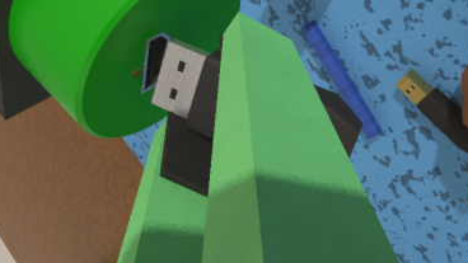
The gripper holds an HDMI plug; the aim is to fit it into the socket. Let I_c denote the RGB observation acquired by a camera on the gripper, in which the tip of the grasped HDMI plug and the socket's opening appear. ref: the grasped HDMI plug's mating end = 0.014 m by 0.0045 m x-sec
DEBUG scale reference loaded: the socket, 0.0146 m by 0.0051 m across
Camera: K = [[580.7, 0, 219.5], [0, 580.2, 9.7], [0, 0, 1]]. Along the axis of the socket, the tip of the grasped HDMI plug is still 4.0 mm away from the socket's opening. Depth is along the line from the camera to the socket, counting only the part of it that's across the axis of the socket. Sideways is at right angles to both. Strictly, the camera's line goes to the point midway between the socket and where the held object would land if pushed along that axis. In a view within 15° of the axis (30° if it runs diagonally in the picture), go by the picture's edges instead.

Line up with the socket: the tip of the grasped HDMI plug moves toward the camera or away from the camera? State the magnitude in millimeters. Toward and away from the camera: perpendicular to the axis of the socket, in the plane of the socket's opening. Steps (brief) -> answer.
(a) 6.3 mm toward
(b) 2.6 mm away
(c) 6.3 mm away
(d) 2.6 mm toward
Tip at (163, 69), socket at (155, 61)
Gap along the axis ≈ 4.0 mm
Pushed straight in, it lands at (151, 57)
Its miss has a component of 6.2 px toward the camera
Scale that way ≈ 2.38 px/mm
Offset = 6.2 / 2.38 = 2.6 mm
Answer: b
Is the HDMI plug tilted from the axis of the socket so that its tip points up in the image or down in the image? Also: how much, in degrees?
Down, 17°
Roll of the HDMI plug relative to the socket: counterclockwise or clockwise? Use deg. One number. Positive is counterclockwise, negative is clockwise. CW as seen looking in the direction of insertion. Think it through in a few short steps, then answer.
Across its tip, its midline runs from (155, 99) to (172, 38)
Matched to the socket, that would run from (161, 92) to (165, 43)
So it's rolled about 23° clockwise
Answer: -23
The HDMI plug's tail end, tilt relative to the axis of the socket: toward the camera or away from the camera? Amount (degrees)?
Away, 9°
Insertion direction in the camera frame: [-0.70, -0.53, 0.47]
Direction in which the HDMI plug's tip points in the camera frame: [-0.90, -0.35, 0.27]
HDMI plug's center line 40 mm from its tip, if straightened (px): (316, 204)
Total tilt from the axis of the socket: 19°
